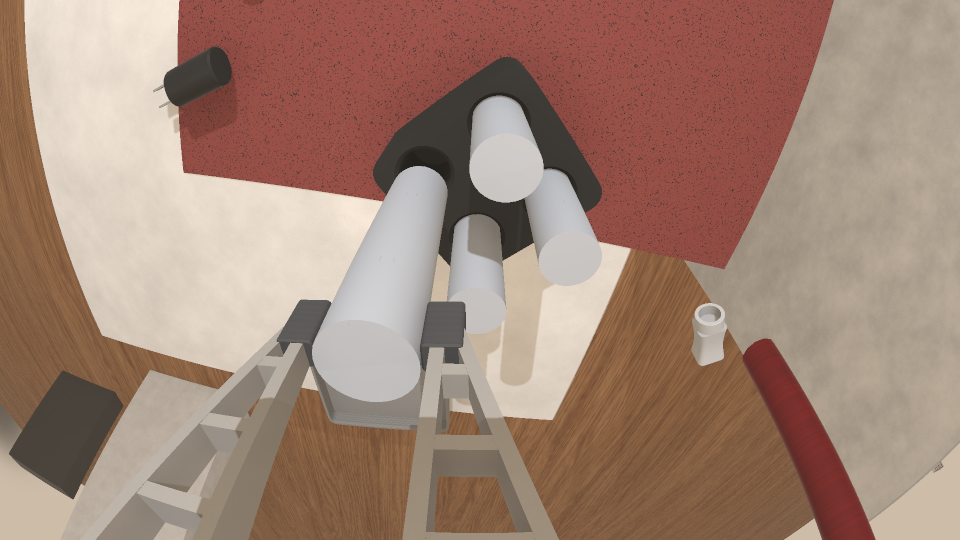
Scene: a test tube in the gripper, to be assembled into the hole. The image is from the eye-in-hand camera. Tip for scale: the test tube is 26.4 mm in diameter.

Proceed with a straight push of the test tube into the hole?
No. Swing the test tube's rear end 4 deg away from the camera, pivoting on its leading end. Then push it straight in.
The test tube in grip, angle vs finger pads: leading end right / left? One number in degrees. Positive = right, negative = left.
-1
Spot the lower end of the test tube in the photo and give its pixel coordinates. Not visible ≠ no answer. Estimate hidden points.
[419, 192]
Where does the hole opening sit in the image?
[424, 174]
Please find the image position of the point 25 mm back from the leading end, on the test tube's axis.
[412, 212]
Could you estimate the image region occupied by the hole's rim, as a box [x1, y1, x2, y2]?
[398, 149, 450, 198]
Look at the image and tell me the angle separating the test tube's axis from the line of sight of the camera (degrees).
21
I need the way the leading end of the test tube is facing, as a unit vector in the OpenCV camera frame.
[-0.01, -0.50, 0.86]
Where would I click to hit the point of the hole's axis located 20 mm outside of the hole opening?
[419, 189]
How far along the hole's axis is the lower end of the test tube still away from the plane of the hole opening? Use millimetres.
23.3 mm
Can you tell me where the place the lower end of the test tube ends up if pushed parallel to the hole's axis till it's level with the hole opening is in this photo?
[425, 174]
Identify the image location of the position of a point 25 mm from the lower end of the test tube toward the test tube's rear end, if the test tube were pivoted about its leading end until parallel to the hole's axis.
[412, 216]
